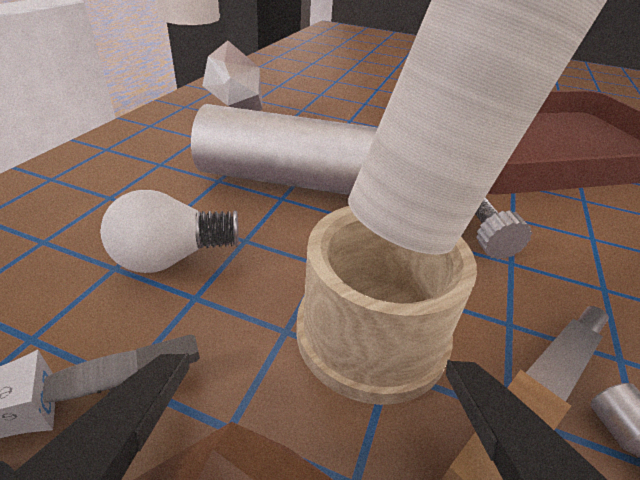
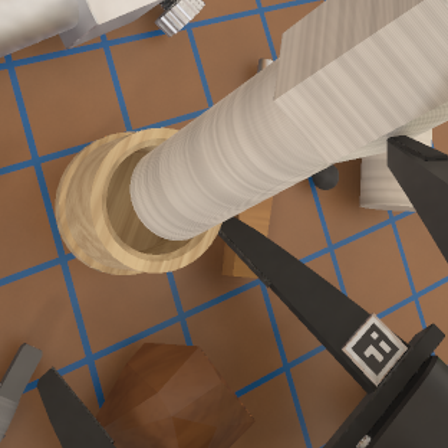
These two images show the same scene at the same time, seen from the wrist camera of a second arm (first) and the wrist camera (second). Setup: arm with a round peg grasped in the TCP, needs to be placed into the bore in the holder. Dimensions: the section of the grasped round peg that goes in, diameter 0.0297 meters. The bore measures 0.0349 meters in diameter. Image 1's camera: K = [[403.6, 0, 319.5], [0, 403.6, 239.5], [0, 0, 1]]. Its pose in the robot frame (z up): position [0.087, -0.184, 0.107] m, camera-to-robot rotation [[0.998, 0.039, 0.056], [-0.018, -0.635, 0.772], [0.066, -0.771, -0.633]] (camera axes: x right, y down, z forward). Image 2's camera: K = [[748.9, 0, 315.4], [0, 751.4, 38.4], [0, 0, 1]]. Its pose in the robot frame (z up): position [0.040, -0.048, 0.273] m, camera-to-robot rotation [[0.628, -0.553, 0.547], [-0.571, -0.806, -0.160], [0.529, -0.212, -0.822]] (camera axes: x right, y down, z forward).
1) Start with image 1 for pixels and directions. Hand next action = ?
Tilt the round peg's back end 12.5° to the left and 10.8° nearer to the camera, pivoting on its tip. Then guide it straight in.
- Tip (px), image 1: (401, 218)
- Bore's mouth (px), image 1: (391, 250)
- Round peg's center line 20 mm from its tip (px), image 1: (437, 148)
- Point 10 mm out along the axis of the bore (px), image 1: (398, 221)
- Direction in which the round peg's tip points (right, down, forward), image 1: [-0.32, 0.80, 0.51]
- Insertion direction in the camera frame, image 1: [-0.07, 0.77, 0.63]
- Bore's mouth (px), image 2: (161, 198)
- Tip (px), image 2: (174, 193)
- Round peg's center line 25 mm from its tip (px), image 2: (215, 167)
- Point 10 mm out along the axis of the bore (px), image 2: (173, 197)
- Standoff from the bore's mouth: 10.1 mm
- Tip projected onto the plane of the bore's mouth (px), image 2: (162, 194)
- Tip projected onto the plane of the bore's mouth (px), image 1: (394, 248)
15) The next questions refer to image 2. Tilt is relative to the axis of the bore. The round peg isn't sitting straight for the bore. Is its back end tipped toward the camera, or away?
Away
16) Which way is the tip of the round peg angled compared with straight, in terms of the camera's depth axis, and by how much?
Toward the camera, 8.9°
